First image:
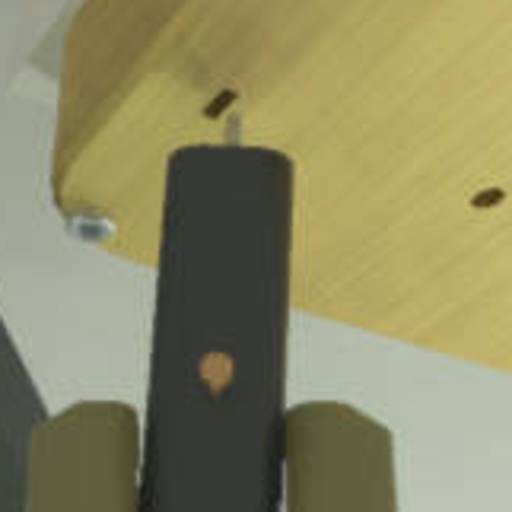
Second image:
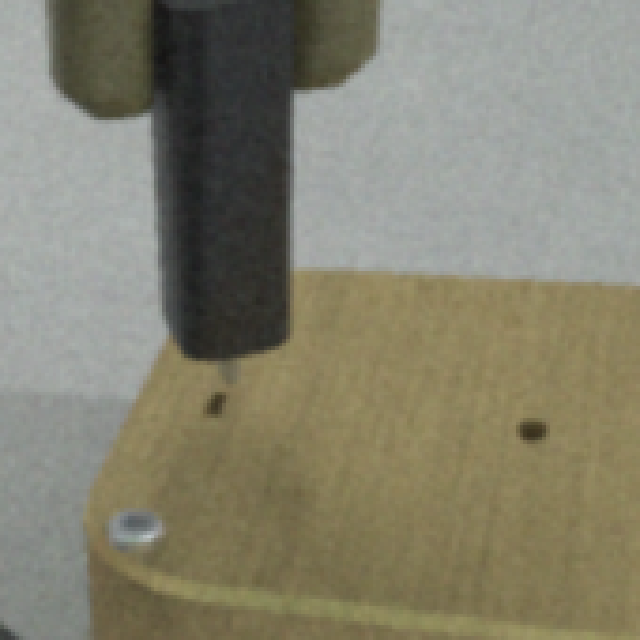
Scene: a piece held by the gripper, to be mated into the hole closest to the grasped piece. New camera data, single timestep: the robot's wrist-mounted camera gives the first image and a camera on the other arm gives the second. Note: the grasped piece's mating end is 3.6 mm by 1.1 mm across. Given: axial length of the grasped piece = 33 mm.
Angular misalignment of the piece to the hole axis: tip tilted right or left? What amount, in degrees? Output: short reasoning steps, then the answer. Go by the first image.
Tip at (233, 123)
20 mm back along its center line: (218, 374)
If it were straight, that would be at (228, 367)
The difference has a component of 9.8 px left
At about 14.97 px/mm, that's 9.8 / 14.97 = 0.7 mm
Its back end leans asin(0.7 / 20) = 2° that way, so its tip points right
Answer: Right, 2°
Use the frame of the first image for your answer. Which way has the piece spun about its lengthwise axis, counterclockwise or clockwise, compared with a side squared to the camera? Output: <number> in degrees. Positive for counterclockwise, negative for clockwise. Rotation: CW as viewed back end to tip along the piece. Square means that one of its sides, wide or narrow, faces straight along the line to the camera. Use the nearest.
+1
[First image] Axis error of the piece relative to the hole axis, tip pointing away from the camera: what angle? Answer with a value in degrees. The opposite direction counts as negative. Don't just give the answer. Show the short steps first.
If it were straight, the piece would be seen about 54° from end-on
It's seen about 57° from end-on
Its back end leans 57 - 54 = 3° away from the camera, so its tip points toward the camera
Answer: -3
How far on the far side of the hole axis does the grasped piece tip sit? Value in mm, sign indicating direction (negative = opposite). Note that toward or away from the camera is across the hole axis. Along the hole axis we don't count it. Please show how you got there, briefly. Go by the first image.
The first image: tip at (233, 123), hole at (219, 104)
The second image: tip at (226, 375), hole at (215, 403)
Let g be the gap along the axis, d the offset away from the first image's camera, and s the offset to the right in the first image
s ≈ 1.1 mm
In the first image it looks 1.4 mm out along the axis: 0.8 g + 0.6 d = 1.4
In the second image it looks 2.3 mm out along the axis: 0.85 g - 0.5 d + 0.14 s = 2.3
Solving: g = 2.2 mm, d = -0.6 mm
Answer: -0.6
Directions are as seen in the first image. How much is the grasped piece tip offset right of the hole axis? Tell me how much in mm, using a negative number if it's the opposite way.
+1.1
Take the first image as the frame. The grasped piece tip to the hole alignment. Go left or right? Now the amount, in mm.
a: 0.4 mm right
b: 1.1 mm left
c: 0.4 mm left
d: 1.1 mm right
b
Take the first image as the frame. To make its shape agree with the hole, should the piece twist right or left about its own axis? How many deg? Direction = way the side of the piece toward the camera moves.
Right, 29°
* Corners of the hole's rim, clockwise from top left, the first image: (223, 88), (240, 94), (215, 120), (199, 115)
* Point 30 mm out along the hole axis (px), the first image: (208, 480)
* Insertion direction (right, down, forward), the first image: [0.04, -0.86, 0.51]
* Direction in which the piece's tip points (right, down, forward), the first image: [0.07, -0.89, 0.46]
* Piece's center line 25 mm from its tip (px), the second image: (219, 83)
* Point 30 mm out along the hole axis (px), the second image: (211, 38)
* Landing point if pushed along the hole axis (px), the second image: (226, 397)
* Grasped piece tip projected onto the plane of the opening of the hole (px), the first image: (234, 100)
